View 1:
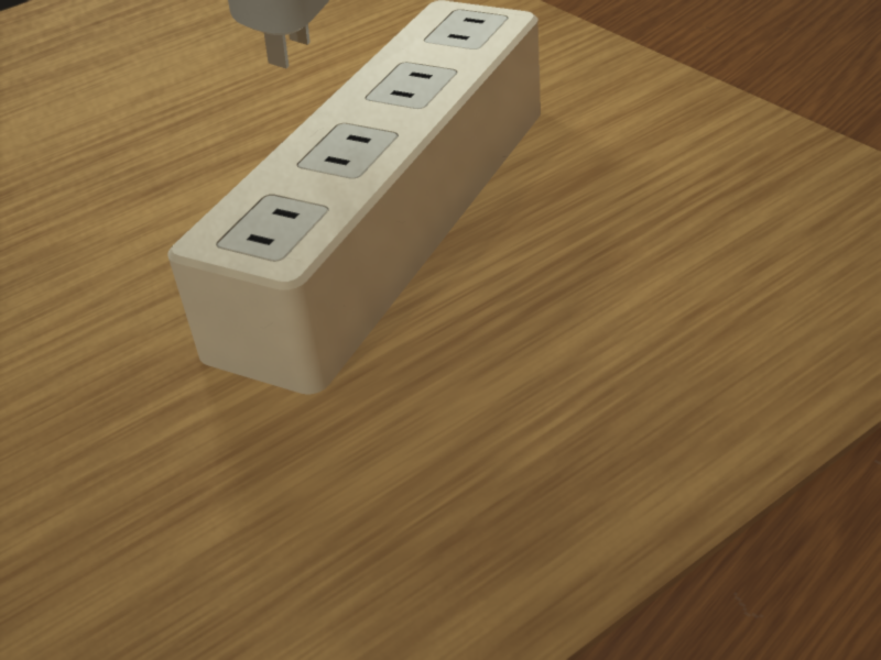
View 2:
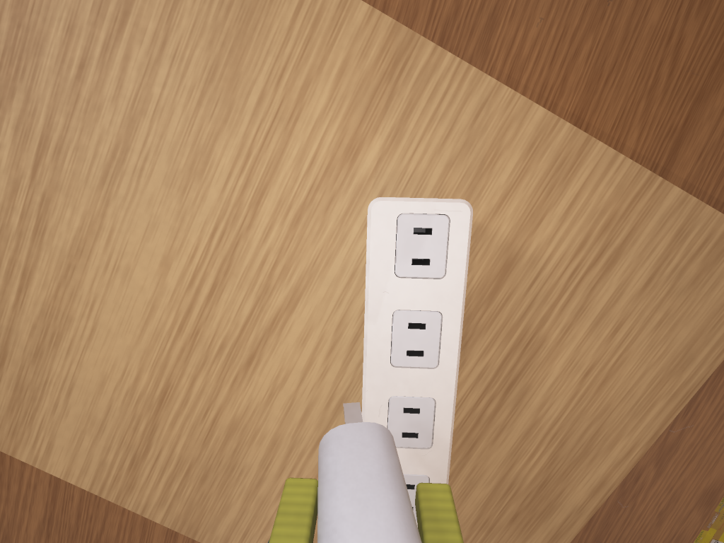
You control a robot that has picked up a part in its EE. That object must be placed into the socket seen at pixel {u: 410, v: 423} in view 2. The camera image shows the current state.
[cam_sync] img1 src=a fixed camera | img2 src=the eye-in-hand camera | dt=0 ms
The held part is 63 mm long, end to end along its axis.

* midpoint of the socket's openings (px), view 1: [348, 149]
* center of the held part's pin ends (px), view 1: [289, 53]
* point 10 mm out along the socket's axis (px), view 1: [343, 119]
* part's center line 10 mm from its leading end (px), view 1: [285, 25]
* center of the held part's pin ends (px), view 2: [351, 416]
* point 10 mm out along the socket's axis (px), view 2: [413, 438]
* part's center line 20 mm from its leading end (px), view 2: [356, 462]
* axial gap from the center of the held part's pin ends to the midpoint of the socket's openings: 19.2 mm
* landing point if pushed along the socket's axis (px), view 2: [354, 389]
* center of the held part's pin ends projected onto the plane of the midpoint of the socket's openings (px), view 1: [300, 109]
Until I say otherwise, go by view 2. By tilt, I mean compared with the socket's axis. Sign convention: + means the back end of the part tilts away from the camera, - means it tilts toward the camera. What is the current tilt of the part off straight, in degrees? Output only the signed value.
+8
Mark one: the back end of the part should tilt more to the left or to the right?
left
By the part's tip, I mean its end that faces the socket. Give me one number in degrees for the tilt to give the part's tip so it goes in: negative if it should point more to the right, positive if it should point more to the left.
-9°
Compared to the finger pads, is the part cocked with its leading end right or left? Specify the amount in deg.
9 degrees left
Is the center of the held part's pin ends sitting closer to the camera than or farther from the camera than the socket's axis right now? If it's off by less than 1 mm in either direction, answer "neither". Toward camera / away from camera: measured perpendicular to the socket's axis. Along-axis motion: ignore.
closer
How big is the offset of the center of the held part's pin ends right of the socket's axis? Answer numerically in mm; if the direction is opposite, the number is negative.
-25.1
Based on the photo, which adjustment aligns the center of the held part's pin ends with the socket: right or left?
right
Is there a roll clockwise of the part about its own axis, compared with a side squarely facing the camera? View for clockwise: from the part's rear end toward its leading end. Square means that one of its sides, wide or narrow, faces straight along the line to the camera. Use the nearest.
yes
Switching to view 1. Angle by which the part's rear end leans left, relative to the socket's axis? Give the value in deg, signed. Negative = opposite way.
-3
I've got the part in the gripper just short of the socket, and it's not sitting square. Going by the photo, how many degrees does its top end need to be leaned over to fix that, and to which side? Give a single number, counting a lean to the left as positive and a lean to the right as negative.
3°
